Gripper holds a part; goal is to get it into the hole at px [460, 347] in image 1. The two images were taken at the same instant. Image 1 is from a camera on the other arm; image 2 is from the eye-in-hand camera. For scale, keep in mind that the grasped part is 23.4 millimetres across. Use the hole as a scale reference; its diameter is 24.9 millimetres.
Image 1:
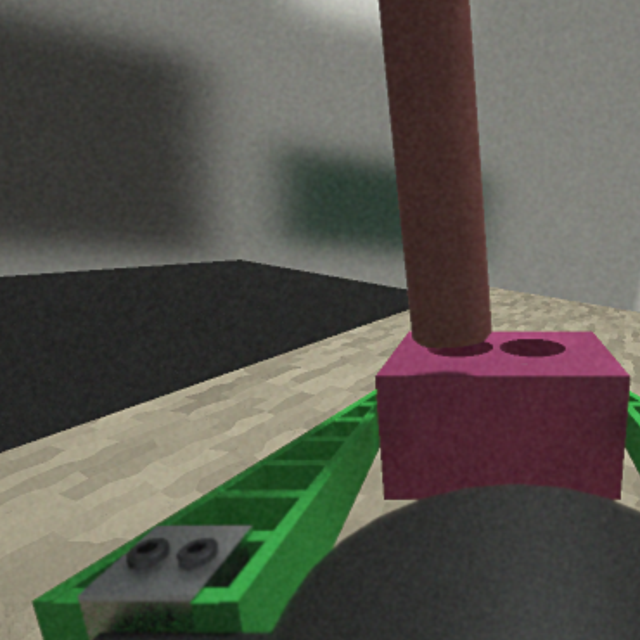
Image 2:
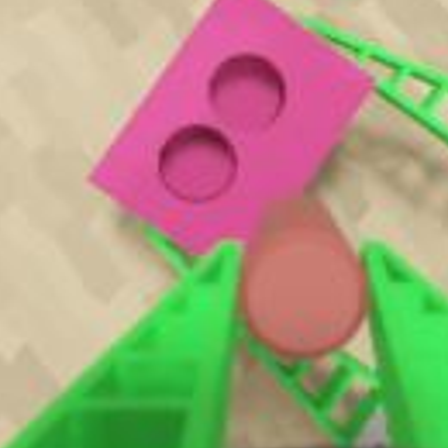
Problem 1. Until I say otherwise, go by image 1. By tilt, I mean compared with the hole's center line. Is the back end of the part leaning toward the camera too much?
No
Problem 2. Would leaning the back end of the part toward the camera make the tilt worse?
No
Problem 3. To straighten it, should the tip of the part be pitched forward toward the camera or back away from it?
The tip should be pitched back away from the camera.
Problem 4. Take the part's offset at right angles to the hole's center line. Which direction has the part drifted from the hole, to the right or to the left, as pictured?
It has drifted to the left.
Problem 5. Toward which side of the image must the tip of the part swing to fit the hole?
Left
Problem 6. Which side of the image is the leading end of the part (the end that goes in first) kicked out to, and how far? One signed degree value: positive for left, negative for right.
-3.3°
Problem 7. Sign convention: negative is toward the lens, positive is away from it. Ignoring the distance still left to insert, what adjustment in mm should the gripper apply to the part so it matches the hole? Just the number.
36.2
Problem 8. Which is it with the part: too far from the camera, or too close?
Too close to the camera, 36.2 mm.
